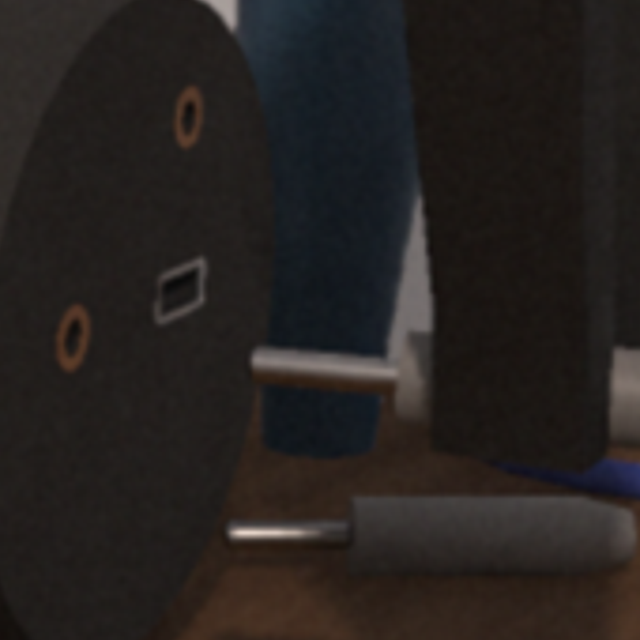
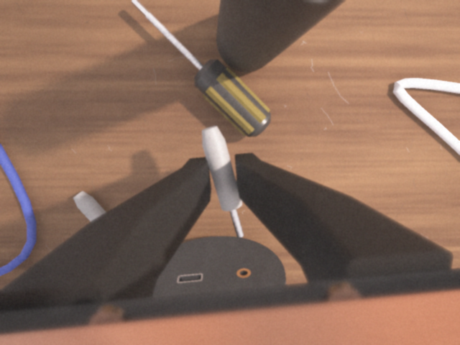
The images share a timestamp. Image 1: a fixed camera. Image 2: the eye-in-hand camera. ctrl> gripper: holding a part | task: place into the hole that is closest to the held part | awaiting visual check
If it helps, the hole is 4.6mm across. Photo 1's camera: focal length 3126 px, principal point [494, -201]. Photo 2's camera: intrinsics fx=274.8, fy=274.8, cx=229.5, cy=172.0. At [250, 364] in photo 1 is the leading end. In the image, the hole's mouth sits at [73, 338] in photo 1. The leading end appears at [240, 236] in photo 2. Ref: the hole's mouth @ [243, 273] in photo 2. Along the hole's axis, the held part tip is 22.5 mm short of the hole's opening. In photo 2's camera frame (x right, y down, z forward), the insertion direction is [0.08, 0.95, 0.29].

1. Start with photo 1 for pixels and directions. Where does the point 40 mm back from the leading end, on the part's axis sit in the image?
[598, 396]
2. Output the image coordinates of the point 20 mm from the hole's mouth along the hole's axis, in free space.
[230, 359]
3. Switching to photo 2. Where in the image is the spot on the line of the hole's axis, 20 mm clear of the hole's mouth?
[241, 240]
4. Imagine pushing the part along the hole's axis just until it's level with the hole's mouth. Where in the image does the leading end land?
[243, 272]
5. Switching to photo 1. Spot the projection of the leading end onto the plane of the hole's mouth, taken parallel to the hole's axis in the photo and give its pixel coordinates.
[73, 339]
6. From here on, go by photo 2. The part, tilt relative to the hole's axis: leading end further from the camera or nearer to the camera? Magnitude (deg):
further, 0.3°
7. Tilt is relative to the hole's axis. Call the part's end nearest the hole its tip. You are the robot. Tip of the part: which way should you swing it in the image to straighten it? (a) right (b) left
b
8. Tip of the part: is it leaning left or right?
Right.
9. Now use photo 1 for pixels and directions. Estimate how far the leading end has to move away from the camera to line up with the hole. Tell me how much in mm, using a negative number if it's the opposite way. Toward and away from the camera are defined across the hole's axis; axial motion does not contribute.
0.0
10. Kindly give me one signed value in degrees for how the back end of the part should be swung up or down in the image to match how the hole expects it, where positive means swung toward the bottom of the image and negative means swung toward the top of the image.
+2.5°
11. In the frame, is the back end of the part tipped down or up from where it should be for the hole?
up
